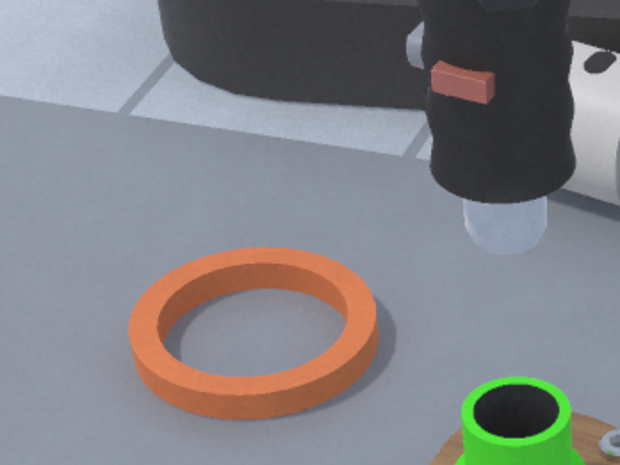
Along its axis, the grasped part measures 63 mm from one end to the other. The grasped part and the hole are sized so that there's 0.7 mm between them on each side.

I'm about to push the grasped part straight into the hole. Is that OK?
Yes. It's lined up and straight, so slide it straight in.
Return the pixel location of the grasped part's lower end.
(506,235)
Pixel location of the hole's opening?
(516,410)
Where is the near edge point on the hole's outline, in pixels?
(517,438)
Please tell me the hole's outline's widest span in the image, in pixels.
87 px
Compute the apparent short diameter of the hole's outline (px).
55 px
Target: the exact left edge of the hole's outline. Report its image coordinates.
(472,412)
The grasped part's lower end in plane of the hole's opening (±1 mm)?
no
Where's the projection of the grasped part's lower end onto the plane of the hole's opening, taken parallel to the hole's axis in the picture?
(516,410)
